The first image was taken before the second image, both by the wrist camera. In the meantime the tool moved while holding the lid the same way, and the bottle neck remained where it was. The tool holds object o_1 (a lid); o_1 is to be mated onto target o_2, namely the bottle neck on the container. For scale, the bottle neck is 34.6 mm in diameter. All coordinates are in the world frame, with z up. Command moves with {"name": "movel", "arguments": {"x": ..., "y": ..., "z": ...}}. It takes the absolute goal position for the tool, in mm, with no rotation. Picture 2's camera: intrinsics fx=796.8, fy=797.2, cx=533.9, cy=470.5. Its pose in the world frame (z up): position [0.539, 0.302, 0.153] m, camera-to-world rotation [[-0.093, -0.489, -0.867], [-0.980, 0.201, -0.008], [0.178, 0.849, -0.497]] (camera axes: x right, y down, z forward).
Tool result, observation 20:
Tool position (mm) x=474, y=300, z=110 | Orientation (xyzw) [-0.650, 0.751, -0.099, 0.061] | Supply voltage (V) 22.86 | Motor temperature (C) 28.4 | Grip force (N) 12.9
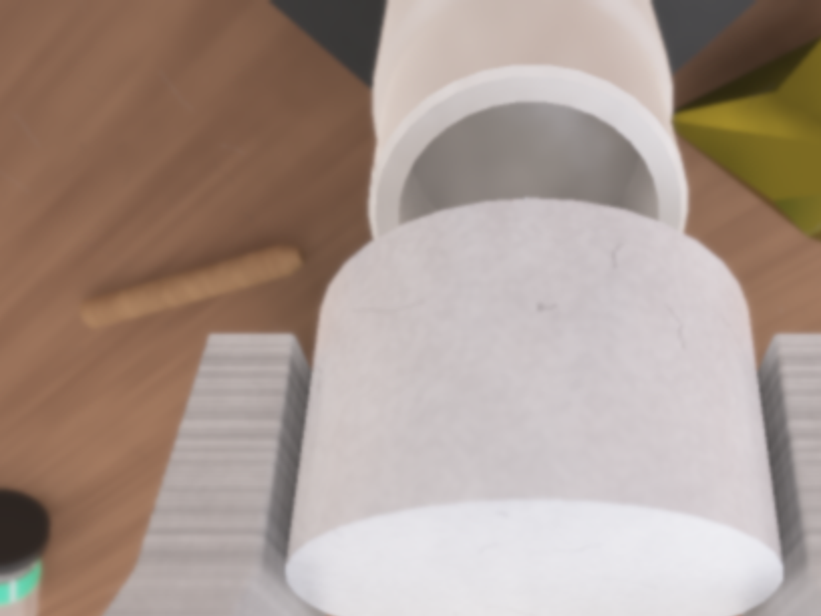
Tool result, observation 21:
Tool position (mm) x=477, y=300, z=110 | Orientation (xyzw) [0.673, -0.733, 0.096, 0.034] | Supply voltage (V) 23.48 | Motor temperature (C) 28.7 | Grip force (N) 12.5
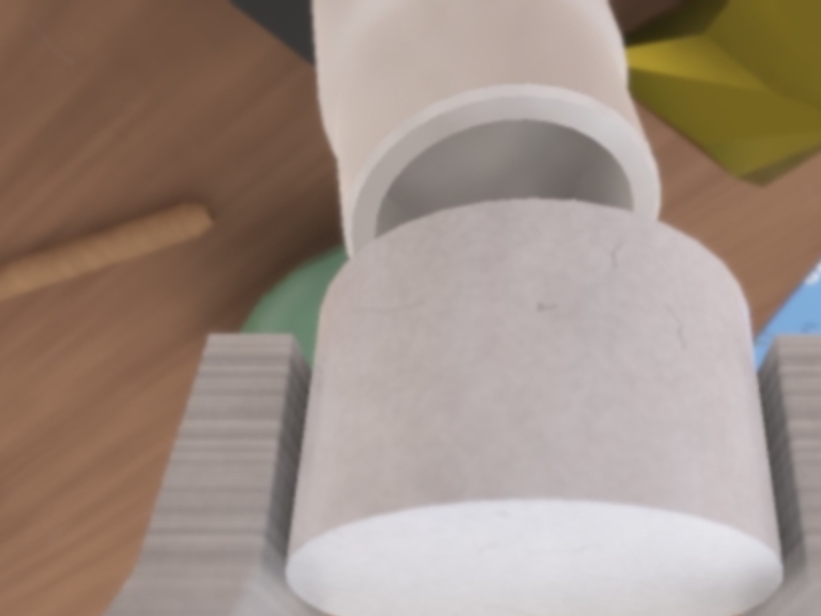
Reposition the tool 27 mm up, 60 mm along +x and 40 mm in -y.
{"name": "movel", "arguments": {"x": 537, "y": 260, "z": 137}}
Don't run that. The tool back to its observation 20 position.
{"name": "movel", "arguments": {"x": 474, "y": 300, "z": 110}}
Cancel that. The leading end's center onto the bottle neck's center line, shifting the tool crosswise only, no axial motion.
{"name": "movel", "arguments": {"x": 475, "y": 300, "z": 110}}
